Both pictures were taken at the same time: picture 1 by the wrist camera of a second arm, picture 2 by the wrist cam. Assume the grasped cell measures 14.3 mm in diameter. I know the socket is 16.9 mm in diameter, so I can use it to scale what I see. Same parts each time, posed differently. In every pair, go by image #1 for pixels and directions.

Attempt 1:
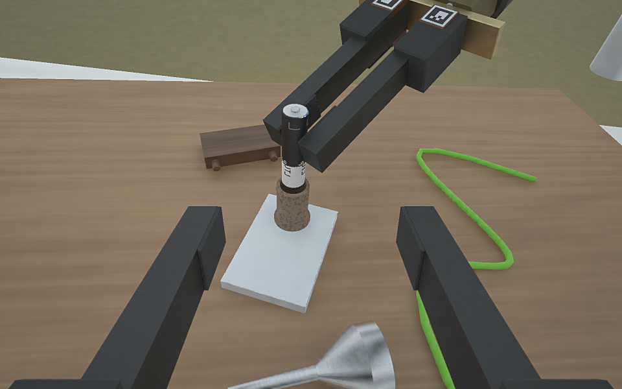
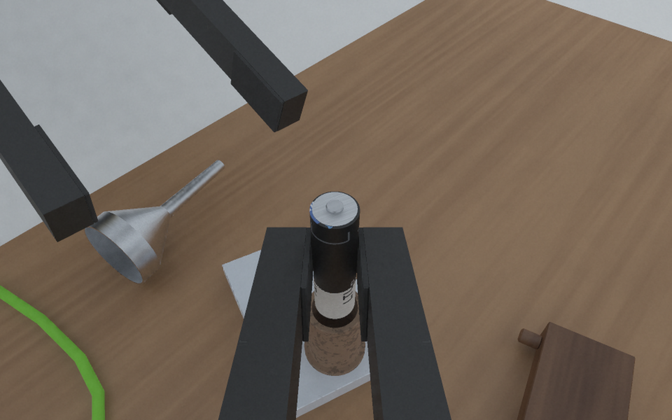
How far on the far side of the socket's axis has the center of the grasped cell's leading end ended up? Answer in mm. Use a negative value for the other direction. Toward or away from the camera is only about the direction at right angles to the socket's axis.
0.0
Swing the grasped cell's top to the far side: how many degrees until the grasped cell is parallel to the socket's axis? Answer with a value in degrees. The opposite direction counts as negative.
0
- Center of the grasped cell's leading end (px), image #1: (293, 180)
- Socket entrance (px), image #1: (293, 184)

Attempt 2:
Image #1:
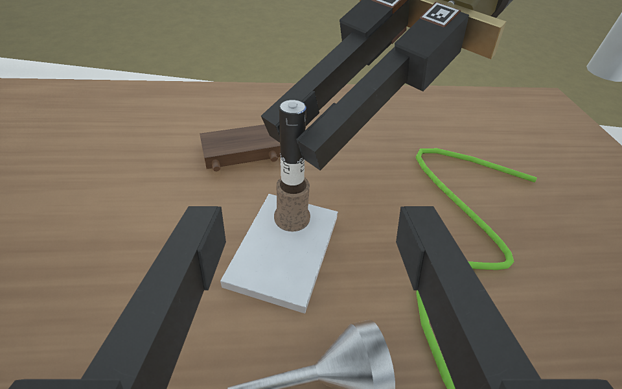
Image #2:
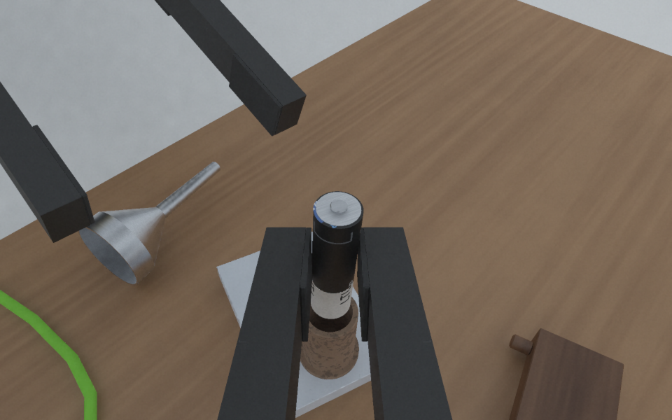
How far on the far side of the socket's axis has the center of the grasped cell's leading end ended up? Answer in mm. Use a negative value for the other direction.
-0.3
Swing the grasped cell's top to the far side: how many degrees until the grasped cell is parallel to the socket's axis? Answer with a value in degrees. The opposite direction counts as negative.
-1
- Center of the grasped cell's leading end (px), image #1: (292, 178)
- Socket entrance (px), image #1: (293, 184)

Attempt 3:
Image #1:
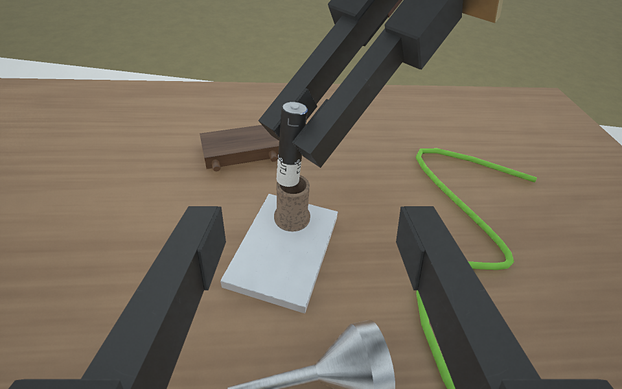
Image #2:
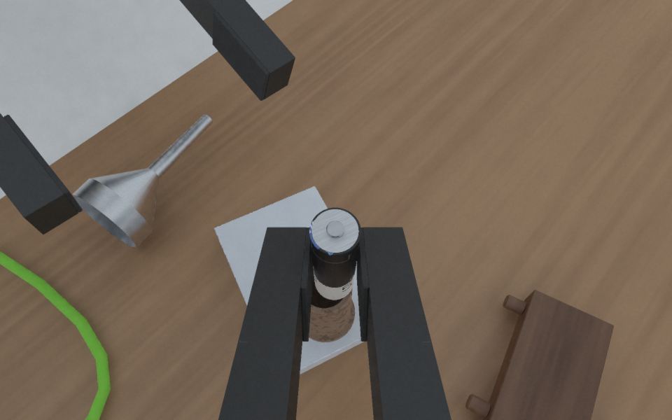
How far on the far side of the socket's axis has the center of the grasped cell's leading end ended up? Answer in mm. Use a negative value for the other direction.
1.8
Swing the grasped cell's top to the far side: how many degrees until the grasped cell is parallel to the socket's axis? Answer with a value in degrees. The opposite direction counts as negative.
-4
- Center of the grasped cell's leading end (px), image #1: (287, 179)
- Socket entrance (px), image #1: (293, 184)

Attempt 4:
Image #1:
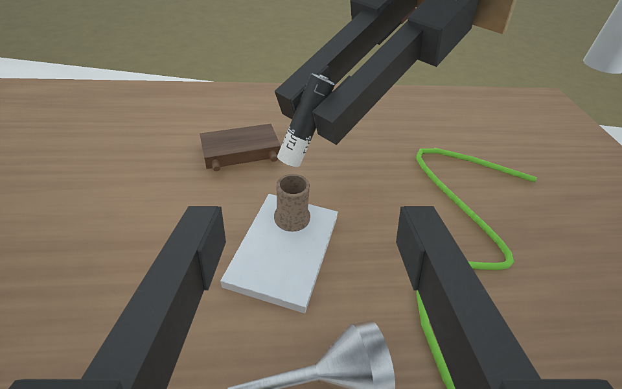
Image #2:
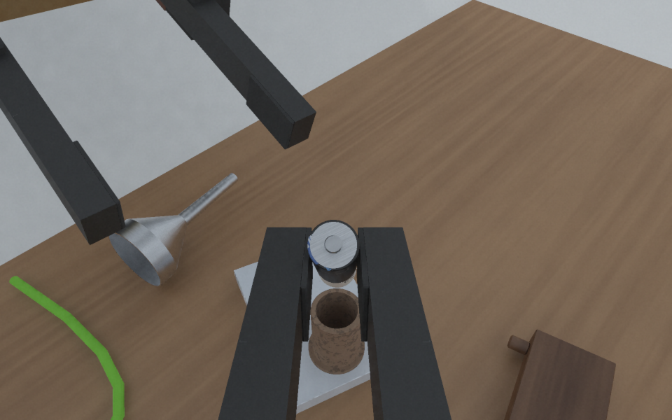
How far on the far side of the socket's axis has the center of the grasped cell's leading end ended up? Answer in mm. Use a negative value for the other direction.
-3.2
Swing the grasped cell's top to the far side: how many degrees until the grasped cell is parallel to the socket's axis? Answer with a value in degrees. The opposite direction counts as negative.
-21
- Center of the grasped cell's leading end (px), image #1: (288, 161)
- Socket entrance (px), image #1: (293, 184)

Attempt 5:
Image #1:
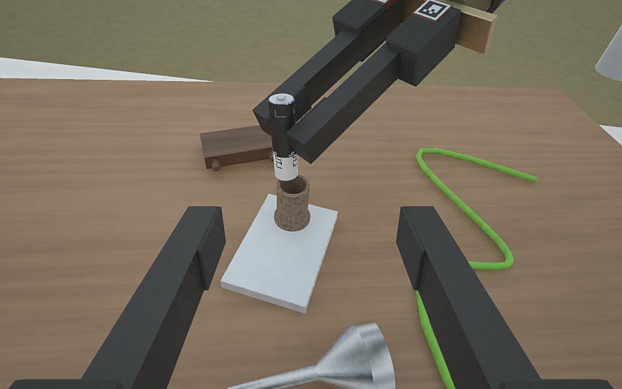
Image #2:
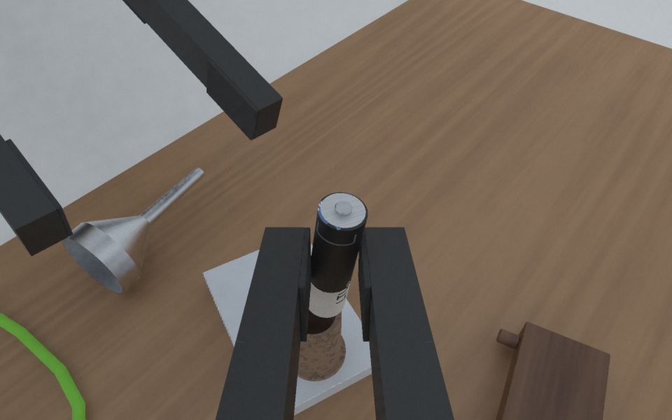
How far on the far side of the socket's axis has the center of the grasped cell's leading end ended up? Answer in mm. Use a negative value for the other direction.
2.3
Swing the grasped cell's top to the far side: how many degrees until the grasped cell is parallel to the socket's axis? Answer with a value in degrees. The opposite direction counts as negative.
-6
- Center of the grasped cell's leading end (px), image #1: (286, 174)
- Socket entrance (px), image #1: (293, 184)

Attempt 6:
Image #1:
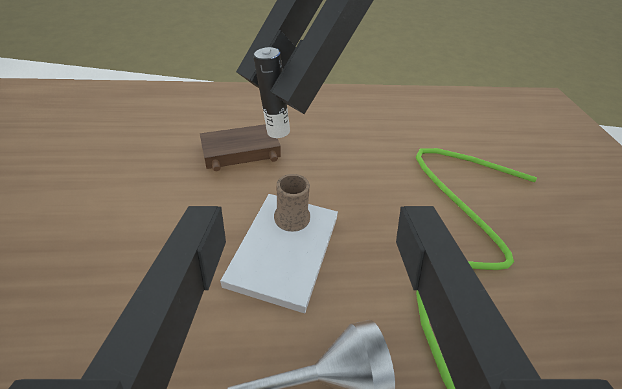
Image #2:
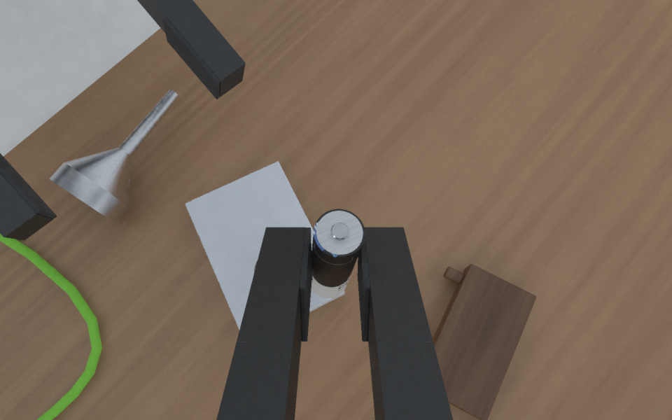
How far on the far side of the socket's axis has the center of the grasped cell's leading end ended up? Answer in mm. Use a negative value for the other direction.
20.8
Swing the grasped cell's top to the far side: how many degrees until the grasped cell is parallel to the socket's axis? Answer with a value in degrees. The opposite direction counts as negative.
0
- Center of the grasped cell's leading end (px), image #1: (278, 131)
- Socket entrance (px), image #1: (293, 184)
